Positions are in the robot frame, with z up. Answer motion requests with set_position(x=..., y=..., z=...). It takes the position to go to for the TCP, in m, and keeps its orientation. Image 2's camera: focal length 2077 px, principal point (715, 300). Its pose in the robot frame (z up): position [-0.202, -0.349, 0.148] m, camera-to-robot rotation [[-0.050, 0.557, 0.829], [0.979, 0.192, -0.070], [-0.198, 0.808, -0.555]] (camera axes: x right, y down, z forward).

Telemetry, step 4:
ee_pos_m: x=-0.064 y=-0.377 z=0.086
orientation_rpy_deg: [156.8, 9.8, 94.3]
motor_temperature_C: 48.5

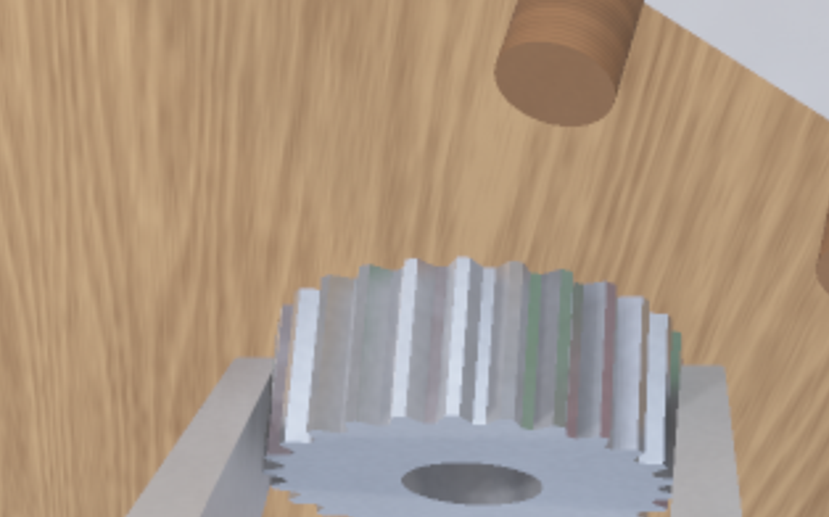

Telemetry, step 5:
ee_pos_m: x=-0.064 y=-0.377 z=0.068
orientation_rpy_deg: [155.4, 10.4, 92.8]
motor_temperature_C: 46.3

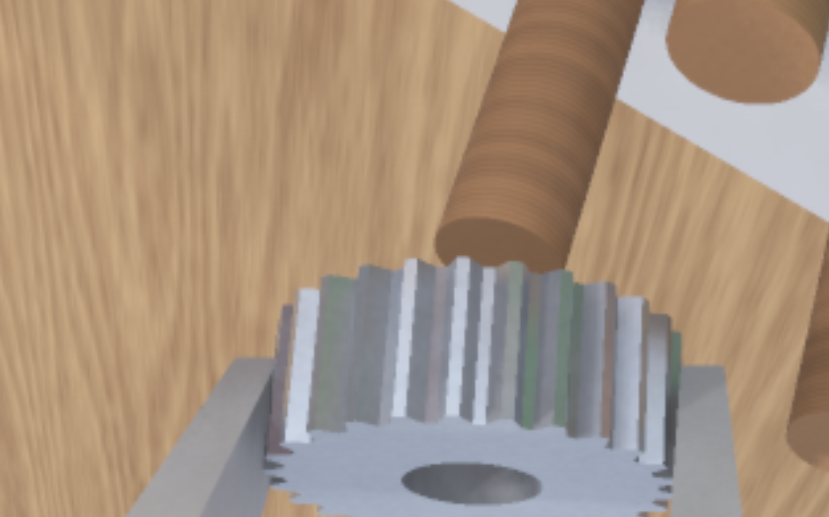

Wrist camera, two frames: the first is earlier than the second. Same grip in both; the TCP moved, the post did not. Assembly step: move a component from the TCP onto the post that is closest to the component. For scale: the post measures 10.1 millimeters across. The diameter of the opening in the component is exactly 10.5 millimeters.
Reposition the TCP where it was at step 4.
set_position(x=-0.064, y=-0.377, z=0.086)
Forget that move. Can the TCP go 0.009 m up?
set_position(x=-0.064, y=-0.377, z=0.077)
